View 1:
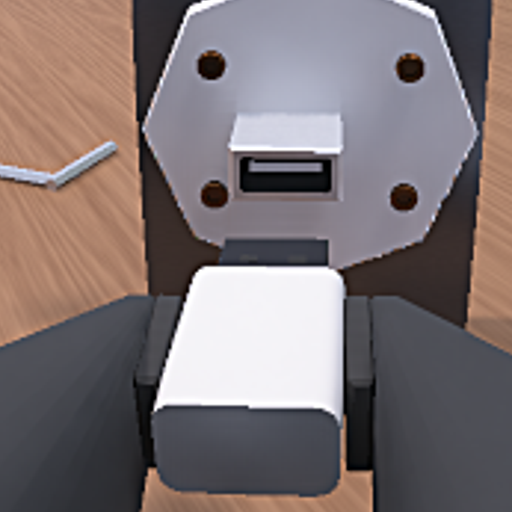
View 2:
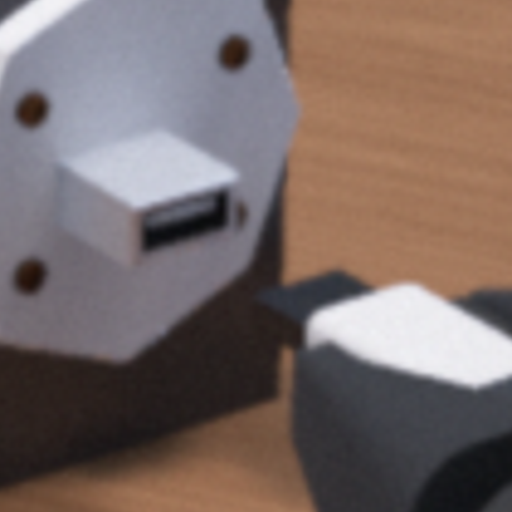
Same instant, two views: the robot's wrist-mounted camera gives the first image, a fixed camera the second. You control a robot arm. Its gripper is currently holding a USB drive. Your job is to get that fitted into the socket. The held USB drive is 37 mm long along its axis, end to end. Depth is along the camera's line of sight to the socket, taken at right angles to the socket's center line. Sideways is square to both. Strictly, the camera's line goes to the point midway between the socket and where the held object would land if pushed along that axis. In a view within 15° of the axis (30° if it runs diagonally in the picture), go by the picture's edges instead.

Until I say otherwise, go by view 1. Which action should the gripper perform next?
Shift the USB drive 1.3 mm toward the viewer. Then slide it straight in.
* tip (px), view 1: x=276, y=255
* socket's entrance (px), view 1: x=285, y=175
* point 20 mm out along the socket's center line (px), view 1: x=279, y=240
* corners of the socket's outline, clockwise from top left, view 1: x=239, y=157, x=332, y=158, x=331, y=193, x=239, y=191
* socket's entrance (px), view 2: x=185, y=221
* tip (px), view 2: x=296, y=298
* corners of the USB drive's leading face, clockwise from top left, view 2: x=253, y=293, x=339, y=266, x=339, y=303, x=253, y=330
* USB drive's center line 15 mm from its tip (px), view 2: x=376, y=345
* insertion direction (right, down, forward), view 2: [-0.62, -0.22, 0.75]
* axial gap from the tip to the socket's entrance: 21.3 mm
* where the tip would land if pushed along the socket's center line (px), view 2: x=183, y=232
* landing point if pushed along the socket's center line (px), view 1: x=283, y=184

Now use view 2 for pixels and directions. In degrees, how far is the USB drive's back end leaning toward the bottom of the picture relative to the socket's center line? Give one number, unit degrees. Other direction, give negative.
0

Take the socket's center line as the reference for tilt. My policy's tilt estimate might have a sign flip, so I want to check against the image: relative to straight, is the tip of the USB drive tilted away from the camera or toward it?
The tip is tilted away from the camera.

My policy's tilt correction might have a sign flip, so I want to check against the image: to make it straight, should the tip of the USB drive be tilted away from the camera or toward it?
The tip should be tilted toward the camera.
